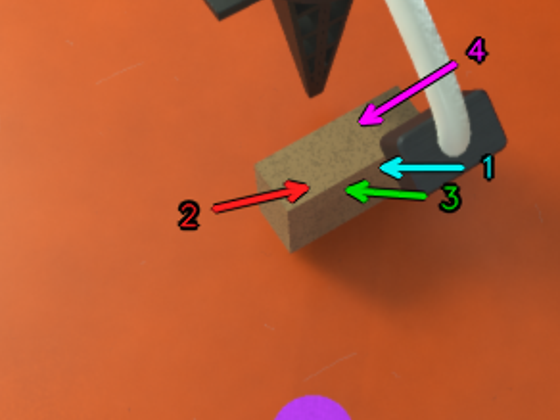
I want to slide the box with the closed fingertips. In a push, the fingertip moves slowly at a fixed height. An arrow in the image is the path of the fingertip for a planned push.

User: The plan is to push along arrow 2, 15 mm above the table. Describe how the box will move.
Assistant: It slides along with almost no turn.
